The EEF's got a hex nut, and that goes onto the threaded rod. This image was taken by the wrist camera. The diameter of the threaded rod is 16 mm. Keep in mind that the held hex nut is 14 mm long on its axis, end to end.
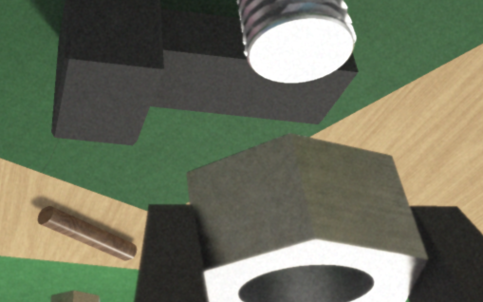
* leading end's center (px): [283, 189]
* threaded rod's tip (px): [300, 52]
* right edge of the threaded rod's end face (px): [352, 43]
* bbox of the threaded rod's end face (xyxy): [250, 19, 352, 82]
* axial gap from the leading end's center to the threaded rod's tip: 18.9 mm
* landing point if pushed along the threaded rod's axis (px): [263, 79]
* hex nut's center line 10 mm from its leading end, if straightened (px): [296, 261]

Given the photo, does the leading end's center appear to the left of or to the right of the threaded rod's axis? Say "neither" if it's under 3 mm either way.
left

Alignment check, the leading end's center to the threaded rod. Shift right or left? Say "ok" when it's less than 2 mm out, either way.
right

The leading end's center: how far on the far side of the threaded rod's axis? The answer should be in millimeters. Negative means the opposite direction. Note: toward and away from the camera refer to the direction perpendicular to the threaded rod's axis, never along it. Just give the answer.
+4.9

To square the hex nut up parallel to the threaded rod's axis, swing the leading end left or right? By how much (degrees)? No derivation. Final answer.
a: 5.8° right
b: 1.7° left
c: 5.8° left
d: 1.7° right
d

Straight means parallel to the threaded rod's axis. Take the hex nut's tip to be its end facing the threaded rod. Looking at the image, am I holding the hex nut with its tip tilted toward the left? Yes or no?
Yes
